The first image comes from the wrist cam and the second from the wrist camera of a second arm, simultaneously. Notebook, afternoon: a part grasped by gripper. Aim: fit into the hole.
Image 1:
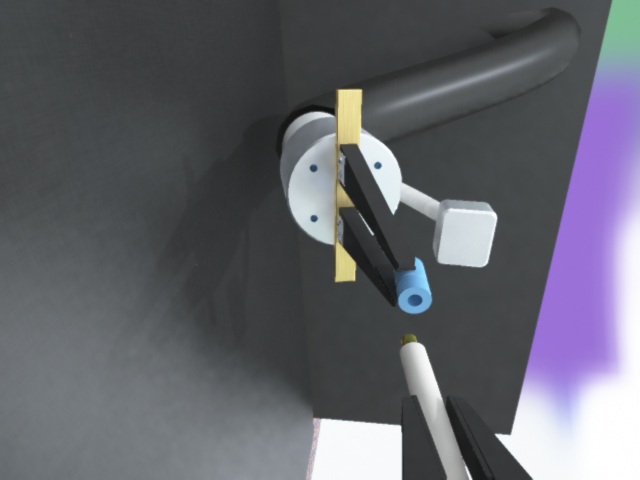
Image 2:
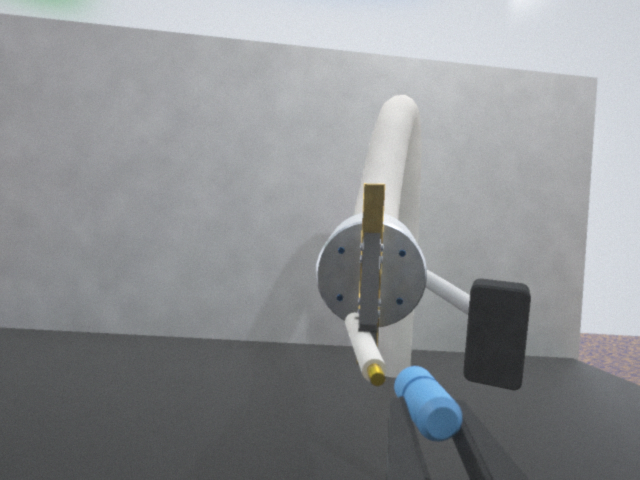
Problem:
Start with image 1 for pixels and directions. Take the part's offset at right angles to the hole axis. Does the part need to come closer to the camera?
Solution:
Yes.
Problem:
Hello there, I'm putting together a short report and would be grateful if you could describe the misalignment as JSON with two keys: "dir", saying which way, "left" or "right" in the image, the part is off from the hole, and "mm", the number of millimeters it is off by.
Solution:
{"dir": "left", "mm": 5}
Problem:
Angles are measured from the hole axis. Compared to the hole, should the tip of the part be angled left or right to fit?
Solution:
Right.
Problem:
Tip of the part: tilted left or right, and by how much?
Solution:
Left by 5°
